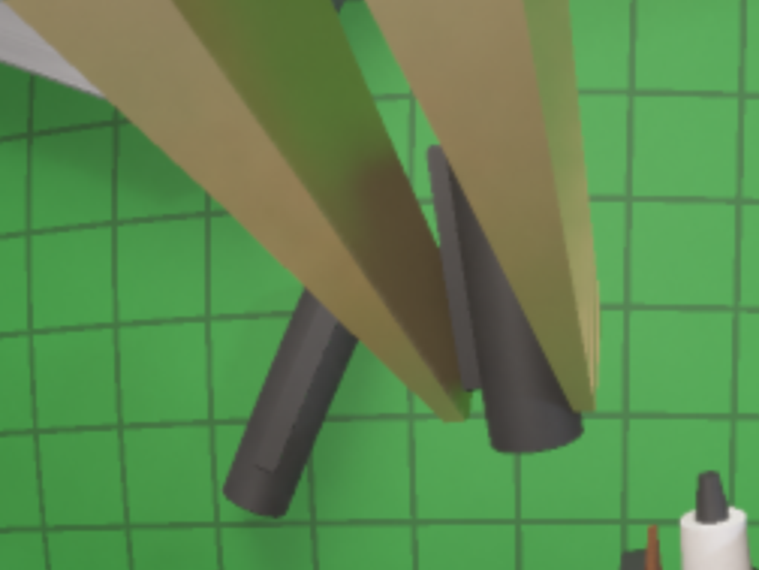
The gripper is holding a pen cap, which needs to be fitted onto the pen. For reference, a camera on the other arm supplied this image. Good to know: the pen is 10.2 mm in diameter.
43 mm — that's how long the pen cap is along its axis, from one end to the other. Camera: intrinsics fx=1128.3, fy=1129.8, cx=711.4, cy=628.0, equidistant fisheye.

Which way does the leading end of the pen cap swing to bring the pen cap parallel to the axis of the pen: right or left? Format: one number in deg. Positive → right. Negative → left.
-0.8
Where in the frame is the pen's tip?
(708, 474)
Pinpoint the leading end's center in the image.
(537, 439)
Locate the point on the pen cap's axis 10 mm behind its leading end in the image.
(526, 369)
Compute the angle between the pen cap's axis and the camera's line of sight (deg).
73.4
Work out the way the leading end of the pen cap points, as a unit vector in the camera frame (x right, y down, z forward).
[0.09, 0.88, 0.46]
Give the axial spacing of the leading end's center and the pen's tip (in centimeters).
0.73
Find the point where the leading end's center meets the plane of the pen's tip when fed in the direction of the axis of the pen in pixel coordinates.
(544, 488)
